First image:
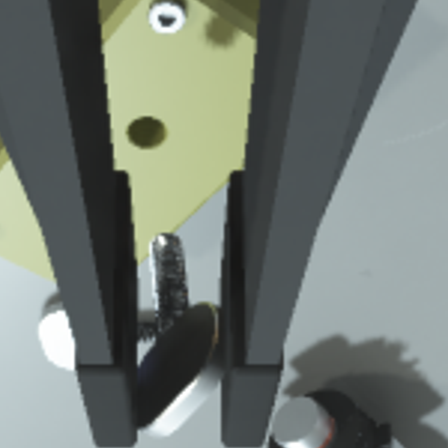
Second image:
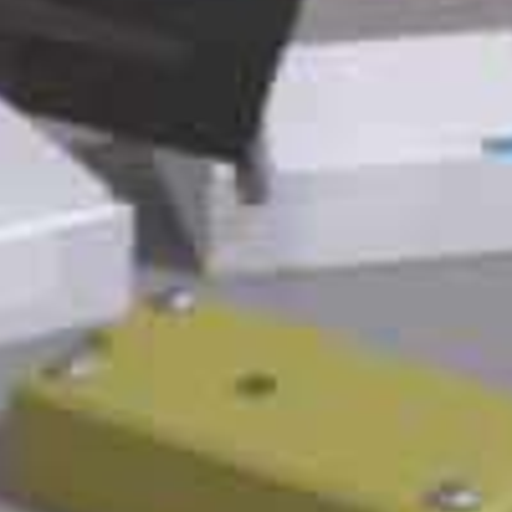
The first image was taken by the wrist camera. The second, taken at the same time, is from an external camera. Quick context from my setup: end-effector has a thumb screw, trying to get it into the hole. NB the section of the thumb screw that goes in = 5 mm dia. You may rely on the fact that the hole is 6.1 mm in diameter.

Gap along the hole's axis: 23 mm
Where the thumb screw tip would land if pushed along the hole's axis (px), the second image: (252, 371)
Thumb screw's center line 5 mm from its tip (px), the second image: (252, 162)
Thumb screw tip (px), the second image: (257, 200)

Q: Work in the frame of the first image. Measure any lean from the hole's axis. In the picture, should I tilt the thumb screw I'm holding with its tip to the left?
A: No

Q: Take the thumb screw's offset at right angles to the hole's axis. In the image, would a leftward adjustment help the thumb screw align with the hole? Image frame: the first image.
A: Yes

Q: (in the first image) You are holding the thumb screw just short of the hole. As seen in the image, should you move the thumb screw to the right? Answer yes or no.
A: No
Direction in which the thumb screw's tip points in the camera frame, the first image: [-0.07, -0.75, 0.66]
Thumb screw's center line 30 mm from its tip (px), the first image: (180, 390)
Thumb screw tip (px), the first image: (166, 245)
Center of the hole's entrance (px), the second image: (250, 383)
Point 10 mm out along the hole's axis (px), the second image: (252, 311)

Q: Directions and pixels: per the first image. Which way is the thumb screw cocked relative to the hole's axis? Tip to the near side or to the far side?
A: Far side

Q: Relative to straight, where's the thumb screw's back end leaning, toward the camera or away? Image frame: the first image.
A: It's leaning toward the camera.
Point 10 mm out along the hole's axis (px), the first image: (145, 177)
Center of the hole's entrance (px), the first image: (147, 133)
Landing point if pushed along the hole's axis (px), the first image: (167, 135)
